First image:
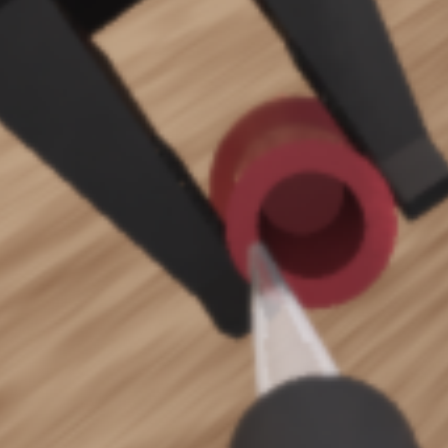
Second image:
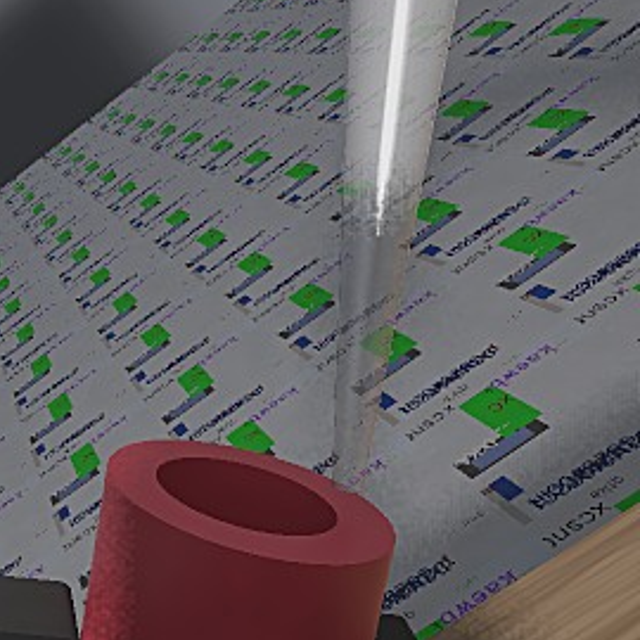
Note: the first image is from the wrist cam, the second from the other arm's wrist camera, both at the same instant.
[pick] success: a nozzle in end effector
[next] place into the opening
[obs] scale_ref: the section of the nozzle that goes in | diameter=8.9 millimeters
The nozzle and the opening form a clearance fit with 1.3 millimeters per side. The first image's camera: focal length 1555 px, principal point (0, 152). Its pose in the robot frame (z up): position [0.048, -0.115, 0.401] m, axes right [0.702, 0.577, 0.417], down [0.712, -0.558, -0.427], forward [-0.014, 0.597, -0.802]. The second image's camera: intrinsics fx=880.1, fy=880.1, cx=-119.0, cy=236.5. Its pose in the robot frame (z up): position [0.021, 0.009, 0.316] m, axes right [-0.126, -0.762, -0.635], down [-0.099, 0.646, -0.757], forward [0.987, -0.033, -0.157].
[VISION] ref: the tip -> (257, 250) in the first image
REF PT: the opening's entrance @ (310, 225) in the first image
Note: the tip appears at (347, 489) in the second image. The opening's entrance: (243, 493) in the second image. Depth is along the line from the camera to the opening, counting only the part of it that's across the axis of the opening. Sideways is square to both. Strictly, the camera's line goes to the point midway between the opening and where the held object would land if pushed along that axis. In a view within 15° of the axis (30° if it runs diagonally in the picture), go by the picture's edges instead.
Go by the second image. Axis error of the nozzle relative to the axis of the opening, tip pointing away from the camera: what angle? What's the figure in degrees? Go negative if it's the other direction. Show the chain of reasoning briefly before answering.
If it were straight, the nozzle would be seen about 71° from end-on
It's seen about 83° from end-on
Its tail end leans 83 - 71 = 12° further from the camera, so its tip points nearer to the camera
So: -12

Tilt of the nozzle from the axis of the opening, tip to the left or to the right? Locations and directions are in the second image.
Right
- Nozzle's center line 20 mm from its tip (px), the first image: (277, 316)
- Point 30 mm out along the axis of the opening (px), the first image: (319, 255)
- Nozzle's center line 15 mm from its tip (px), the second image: (372, 264)
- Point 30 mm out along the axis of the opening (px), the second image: (326, 41)
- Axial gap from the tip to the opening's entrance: 1.5 mm
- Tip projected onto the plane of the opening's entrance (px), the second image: (342, 511)
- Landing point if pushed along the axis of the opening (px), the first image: (257, 249)

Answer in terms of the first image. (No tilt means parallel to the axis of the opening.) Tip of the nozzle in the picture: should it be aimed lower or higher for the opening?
lower

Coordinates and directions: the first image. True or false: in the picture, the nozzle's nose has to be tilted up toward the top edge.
False
